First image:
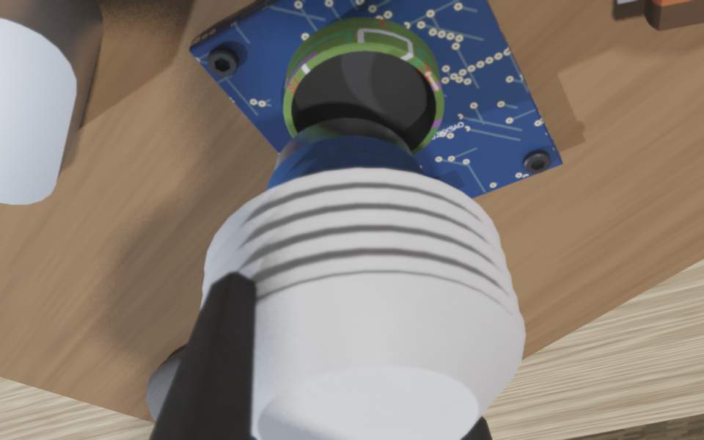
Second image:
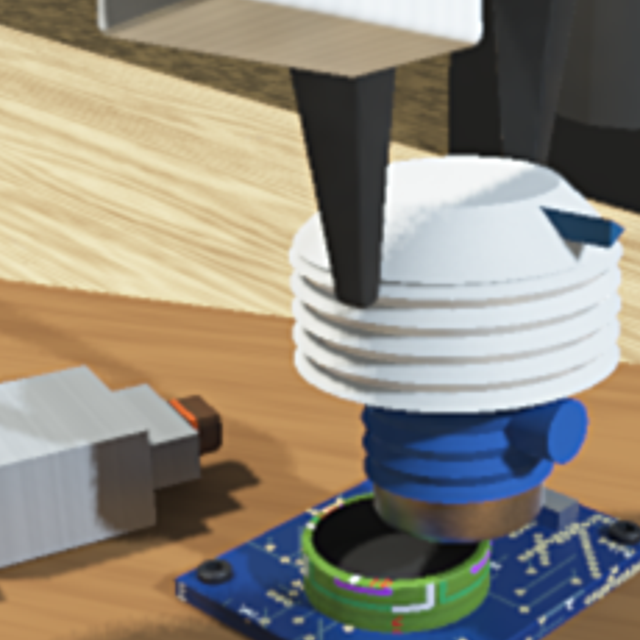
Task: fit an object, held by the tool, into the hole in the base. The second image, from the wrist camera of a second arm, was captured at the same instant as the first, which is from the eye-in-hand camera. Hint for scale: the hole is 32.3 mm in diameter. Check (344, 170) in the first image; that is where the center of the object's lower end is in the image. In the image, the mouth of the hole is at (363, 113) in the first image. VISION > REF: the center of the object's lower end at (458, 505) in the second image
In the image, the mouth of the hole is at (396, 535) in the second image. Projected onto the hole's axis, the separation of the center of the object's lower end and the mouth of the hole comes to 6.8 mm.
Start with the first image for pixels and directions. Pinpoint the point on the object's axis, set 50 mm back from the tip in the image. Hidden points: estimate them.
(362, 362)
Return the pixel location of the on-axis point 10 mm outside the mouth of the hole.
(364, 142)
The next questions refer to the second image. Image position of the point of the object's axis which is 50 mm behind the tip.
(454, 247)
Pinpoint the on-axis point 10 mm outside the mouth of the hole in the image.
(395, 488)
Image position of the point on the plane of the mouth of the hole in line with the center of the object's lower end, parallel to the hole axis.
(458, 537)
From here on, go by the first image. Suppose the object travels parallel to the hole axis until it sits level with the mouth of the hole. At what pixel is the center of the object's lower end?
(344, 150)
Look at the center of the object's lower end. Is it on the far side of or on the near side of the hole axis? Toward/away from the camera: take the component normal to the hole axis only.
far side
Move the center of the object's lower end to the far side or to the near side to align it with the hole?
near side
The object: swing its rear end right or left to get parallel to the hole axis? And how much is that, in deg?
left, 4°
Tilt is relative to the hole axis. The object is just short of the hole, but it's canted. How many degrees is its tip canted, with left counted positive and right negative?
+4°
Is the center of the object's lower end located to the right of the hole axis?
no
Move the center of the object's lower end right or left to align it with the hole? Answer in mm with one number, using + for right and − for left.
5
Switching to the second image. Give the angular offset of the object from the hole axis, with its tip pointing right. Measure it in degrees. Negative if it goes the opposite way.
1
